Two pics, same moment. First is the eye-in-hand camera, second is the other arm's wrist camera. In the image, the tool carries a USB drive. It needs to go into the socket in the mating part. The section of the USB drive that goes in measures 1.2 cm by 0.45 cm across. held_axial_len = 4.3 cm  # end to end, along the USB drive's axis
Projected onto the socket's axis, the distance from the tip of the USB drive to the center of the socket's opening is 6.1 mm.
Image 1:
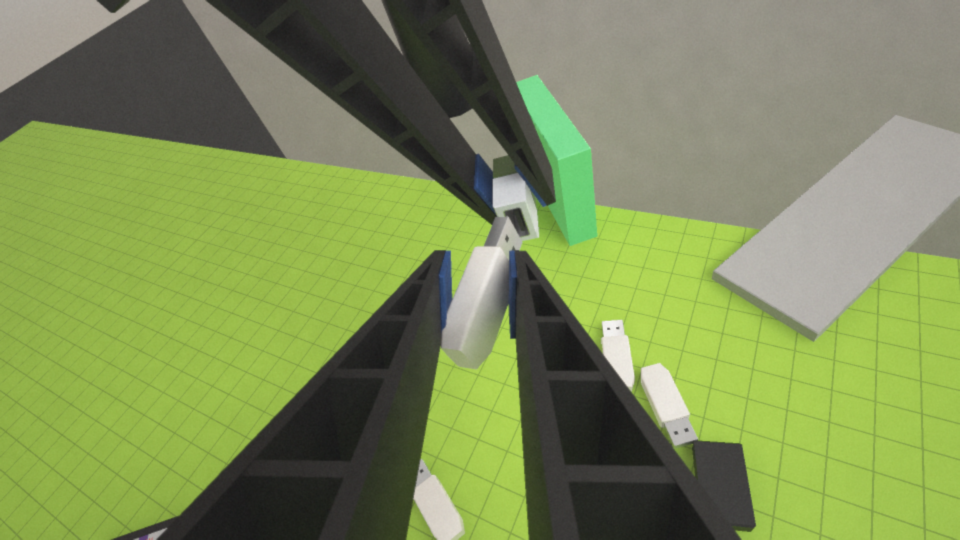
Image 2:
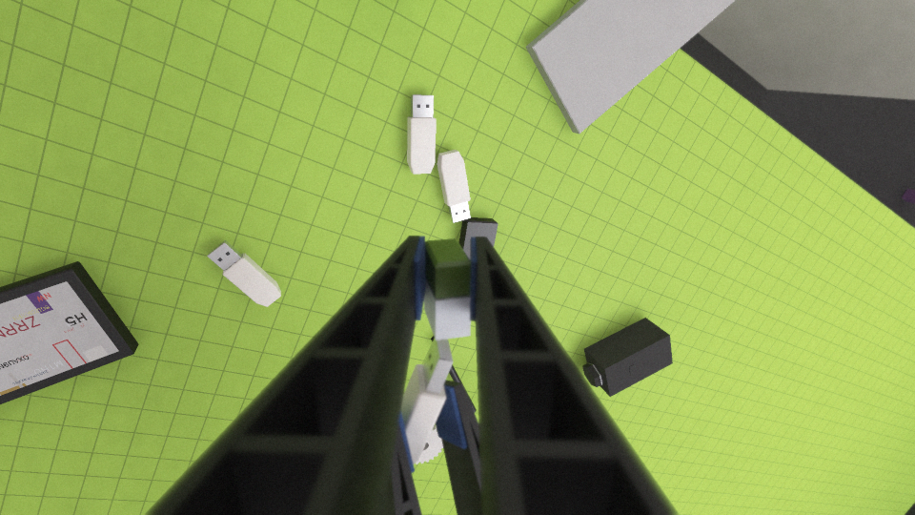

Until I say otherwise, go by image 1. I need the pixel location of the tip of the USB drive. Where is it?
(509, 229)
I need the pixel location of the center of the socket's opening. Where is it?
(517, 223)
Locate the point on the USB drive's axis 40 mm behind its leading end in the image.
(463, 347)
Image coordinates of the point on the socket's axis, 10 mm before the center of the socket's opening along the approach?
(518, 247)
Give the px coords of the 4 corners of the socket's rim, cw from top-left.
(503, 211), (519, 207), (529, 234), (514, 238)
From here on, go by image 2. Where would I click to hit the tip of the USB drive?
(444, 348)
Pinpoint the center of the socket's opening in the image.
(446, 322)
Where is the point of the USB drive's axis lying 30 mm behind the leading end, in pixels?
(412, 424)
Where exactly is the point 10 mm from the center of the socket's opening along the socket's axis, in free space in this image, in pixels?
(445, 350)
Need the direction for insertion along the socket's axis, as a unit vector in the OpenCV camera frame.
[0.02, -0.91, -0.41]
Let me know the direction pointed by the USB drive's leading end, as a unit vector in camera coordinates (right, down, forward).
[0.35, -0.88, -0.33]
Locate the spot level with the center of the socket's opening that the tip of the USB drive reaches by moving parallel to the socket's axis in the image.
(444, 330)
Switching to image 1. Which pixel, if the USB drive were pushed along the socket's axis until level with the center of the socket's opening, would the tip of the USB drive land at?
(508, 215)
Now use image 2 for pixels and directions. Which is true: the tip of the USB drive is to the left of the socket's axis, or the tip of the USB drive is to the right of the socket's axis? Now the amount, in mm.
left, 0.5 mm
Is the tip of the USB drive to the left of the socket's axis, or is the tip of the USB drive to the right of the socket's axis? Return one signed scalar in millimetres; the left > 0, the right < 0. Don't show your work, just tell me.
0.5
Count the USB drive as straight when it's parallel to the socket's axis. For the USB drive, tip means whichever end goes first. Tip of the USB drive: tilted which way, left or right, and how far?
19.5° to the right
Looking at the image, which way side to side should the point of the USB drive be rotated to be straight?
Left
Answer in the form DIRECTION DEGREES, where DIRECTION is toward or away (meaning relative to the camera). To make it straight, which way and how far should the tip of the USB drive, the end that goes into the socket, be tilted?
toward 3.5
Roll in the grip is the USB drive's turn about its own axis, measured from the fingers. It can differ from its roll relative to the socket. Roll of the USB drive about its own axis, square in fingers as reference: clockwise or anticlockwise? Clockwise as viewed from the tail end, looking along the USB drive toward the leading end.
anticlockwise
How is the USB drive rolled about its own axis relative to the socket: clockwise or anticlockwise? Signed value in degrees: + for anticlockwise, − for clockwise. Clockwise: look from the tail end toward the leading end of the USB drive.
6.1
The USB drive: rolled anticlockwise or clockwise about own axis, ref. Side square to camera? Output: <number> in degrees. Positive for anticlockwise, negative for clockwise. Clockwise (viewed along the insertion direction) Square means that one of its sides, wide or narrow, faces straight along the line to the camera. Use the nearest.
-19.3
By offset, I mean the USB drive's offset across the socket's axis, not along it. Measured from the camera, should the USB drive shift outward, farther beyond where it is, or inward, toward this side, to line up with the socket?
Outward
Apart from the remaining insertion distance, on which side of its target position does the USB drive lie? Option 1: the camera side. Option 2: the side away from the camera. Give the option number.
1
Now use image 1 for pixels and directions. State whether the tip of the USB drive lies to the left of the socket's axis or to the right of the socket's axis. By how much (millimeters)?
left, 2.4 mm
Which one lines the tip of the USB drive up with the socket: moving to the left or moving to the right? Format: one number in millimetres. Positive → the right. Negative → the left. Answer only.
2.4
